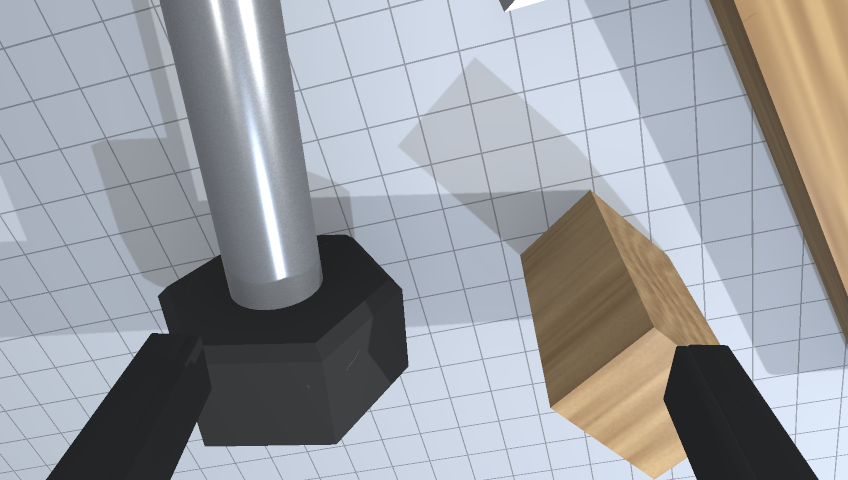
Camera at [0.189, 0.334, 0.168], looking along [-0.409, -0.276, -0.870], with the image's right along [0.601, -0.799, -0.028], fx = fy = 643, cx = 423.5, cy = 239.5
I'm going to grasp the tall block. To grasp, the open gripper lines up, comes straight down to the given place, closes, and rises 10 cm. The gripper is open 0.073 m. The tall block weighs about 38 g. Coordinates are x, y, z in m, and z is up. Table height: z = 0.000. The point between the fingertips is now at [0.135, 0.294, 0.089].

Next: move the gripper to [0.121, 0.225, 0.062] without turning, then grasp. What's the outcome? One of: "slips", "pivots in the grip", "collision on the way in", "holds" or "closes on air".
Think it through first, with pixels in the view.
Open fingertips: [481, 460] and [795, 468]
Their height above the table: 0.062 m
Way in: clear.
The fingers overlap it by 0.002 m from their tips.
They meet a corner or a slope.
That's too steep for friction to hold.
Answer: slips

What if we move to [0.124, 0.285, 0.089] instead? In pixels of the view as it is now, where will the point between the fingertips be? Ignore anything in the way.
[438, 430]

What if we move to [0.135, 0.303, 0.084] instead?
[391, 316]
